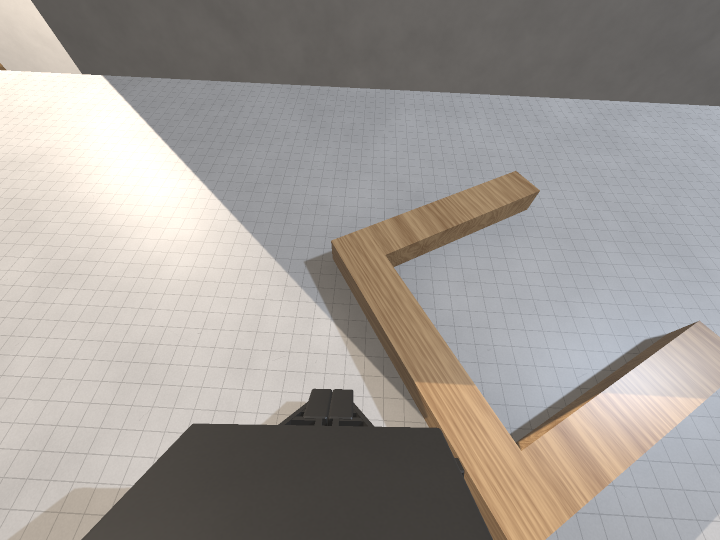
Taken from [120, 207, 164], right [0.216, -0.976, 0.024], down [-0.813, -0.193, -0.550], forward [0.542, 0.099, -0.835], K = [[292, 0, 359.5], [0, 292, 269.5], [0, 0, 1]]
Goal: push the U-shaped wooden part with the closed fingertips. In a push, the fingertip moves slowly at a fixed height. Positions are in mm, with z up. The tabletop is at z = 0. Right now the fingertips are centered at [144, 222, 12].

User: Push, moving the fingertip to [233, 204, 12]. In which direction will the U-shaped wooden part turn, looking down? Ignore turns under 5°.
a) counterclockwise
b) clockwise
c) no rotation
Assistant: b
